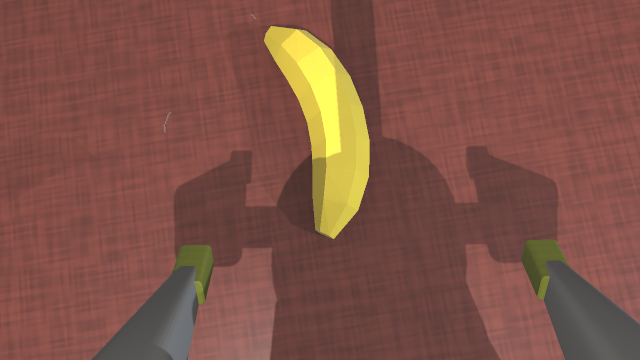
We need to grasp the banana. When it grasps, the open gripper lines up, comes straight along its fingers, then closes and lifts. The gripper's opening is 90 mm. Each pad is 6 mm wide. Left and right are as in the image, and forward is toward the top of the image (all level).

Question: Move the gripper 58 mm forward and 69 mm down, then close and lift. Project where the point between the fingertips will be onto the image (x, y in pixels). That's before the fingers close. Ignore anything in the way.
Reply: (355, 129)

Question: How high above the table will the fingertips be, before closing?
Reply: 34 mm

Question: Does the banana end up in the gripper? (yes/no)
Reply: no
